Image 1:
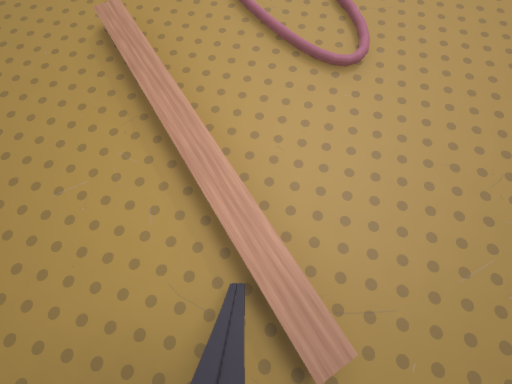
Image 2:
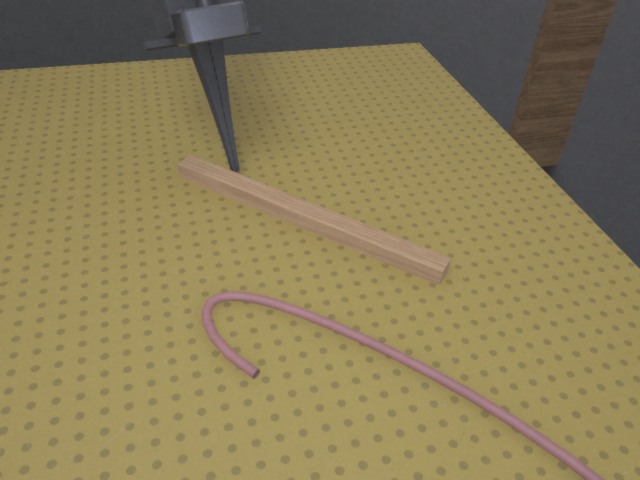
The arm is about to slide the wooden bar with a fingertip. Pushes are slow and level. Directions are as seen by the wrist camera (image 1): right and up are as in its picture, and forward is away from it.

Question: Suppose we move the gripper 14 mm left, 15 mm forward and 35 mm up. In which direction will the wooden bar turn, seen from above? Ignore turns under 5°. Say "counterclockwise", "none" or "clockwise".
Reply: none

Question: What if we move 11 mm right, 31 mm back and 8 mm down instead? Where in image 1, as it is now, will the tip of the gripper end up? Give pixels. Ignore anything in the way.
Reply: (267, 357)

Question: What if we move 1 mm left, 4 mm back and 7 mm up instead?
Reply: (235, 276)

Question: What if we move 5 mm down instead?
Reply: (237, 300)

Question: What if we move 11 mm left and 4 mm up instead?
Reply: (211, 278)
